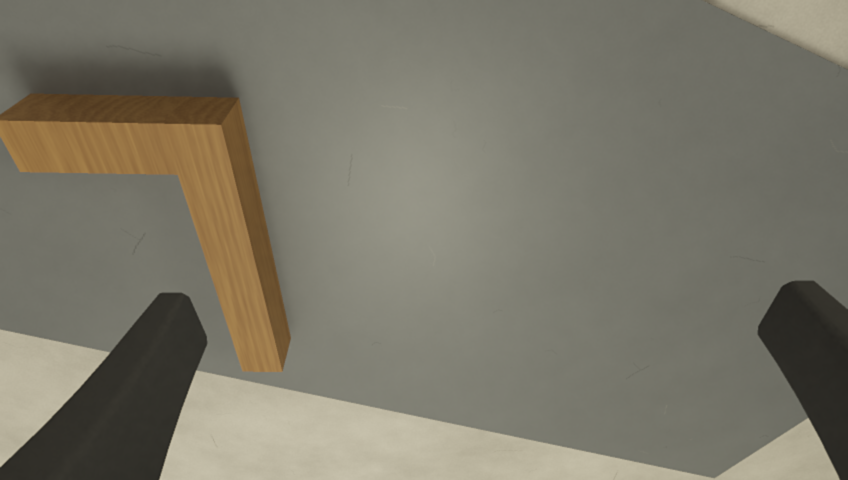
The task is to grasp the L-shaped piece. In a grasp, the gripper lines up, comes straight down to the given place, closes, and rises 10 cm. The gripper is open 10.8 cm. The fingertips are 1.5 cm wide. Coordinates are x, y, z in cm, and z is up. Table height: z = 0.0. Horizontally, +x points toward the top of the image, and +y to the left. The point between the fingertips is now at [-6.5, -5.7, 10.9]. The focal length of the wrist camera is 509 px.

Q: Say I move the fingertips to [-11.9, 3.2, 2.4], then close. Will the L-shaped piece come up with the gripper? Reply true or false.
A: false

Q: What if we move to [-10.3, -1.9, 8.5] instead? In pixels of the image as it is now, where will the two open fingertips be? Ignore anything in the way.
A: [129, 347] and [524, 340]

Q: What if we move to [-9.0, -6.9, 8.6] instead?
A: [303, 316] and [726, 309]
